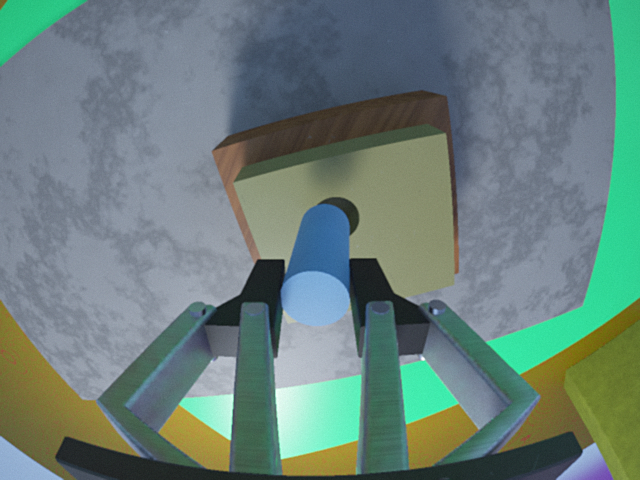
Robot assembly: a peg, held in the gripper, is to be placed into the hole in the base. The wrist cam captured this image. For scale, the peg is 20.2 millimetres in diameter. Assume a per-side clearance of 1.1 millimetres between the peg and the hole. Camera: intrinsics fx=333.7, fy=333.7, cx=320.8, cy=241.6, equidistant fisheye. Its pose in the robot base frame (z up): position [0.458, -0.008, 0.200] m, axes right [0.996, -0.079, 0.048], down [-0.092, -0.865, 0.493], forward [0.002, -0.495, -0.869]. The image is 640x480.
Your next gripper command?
Swing the peg's rear end 6.5° right and 2.3° to the far side, pivoting on its leading end. Move the peg 5 mm right and 4 mm to the far side. Then guide it straight in.
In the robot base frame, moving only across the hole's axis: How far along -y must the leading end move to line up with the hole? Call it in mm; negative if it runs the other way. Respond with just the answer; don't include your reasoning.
4
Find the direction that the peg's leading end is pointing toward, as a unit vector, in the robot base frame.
[0.12, -0.03, -0.99]
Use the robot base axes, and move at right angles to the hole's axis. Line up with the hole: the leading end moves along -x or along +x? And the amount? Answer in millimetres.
5 mm +x
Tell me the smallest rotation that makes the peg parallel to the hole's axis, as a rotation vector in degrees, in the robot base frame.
[2, 7, 0]
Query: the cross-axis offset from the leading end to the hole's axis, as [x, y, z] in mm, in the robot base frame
[5.3, -3.9, 0.0]
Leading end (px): [324, 226]
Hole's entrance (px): [335, 219]
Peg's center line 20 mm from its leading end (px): [321, 250]
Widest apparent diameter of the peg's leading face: 48 px
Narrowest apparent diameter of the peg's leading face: 43 px
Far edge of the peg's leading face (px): [328, 247]
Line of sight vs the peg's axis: 25.9°
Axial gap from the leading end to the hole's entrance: 14 mm
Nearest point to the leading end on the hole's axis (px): [338, 233]
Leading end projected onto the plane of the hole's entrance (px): [323, 212]
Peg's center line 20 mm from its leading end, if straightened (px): [328, 251]
